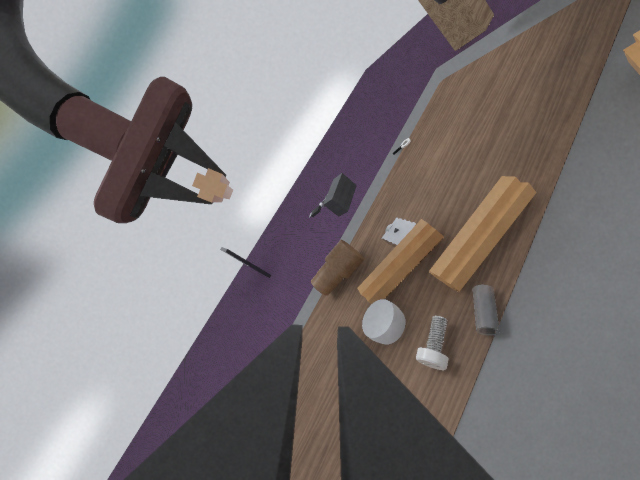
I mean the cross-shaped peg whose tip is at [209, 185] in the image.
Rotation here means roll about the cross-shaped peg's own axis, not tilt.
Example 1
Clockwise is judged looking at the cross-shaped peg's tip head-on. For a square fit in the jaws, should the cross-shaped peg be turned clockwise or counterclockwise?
clockwise
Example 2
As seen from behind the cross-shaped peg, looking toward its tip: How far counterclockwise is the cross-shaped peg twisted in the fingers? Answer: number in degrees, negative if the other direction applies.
-5
